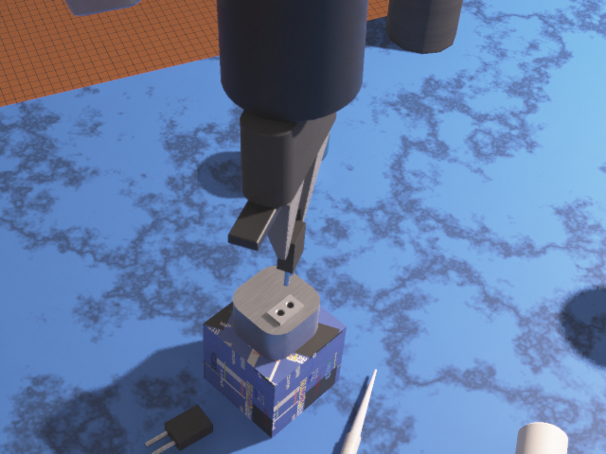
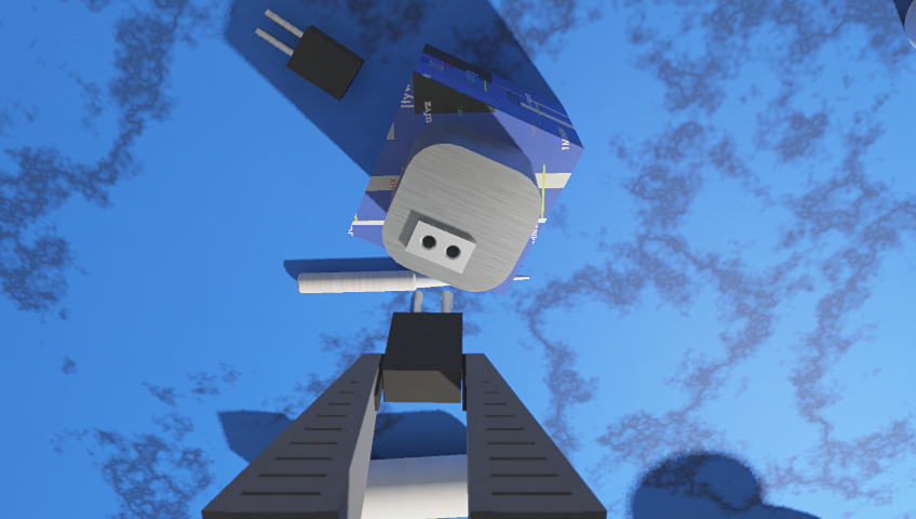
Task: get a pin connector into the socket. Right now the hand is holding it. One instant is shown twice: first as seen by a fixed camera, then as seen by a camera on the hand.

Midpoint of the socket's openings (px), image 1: (285, 308)
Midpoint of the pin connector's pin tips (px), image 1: (288, 278)
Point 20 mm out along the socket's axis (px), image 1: (286, 286)
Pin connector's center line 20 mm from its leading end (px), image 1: (290, 255)
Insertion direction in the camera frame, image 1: [-0.06, 0.67, 0.74]
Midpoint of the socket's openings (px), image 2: (440, 247)
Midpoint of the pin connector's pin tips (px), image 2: (432, 295)
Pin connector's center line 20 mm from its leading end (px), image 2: (427, 336)
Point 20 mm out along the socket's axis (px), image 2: (437, 278)
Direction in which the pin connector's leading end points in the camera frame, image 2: [0.02, -0.45, 0.89]
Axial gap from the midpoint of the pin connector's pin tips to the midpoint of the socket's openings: 28.4 mm
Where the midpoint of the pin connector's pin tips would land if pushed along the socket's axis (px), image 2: (437, 250)
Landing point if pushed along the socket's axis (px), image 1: (286, 310)

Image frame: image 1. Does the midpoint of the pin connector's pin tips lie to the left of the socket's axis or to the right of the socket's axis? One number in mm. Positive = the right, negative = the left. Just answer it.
0.6

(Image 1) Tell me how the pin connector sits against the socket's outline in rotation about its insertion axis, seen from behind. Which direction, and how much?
Counterclockwise, 24 degrees

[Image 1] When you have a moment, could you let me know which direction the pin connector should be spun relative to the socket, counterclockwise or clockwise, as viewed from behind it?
Clockwise

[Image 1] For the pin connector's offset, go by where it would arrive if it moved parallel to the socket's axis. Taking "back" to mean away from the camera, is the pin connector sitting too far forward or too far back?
too far forward

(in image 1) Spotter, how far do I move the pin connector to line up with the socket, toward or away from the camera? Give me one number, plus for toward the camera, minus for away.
-1.2 mm

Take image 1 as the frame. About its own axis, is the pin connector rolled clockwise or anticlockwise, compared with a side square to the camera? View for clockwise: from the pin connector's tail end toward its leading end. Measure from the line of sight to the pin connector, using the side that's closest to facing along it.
Clockwise
